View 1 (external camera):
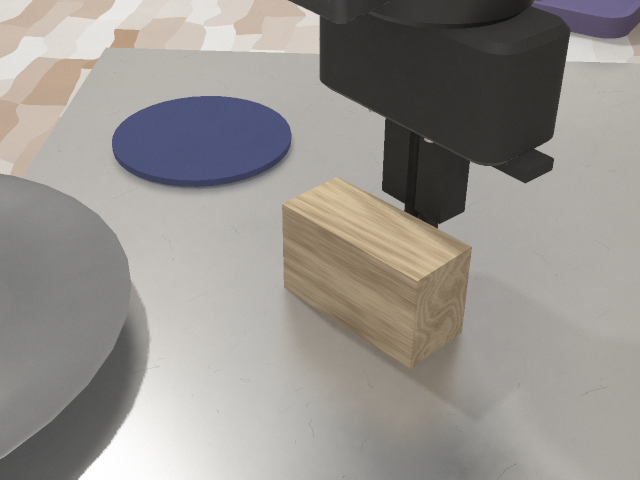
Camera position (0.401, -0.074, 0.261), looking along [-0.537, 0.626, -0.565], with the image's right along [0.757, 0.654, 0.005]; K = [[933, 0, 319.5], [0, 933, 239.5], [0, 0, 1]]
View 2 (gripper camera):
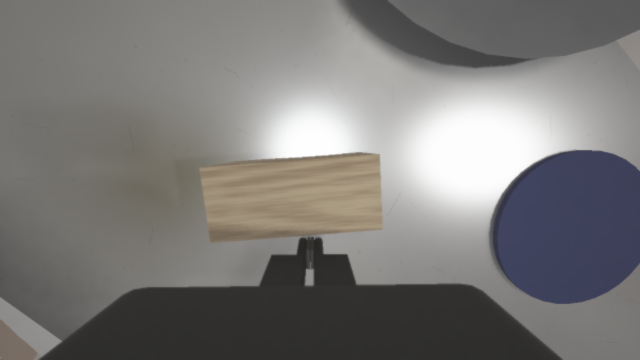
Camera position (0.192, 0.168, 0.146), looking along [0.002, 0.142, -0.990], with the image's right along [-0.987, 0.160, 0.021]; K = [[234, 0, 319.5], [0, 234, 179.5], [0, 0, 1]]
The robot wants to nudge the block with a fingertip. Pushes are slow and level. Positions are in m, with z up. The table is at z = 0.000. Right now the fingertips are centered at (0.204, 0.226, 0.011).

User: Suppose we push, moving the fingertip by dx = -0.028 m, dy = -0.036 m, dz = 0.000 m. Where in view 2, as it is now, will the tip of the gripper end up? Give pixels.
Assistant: (347, 180)

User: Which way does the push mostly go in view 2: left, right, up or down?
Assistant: up

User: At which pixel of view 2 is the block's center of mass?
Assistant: (297, 190)

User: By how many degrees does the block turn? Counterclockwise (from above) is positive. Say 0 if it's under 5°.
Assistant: 22
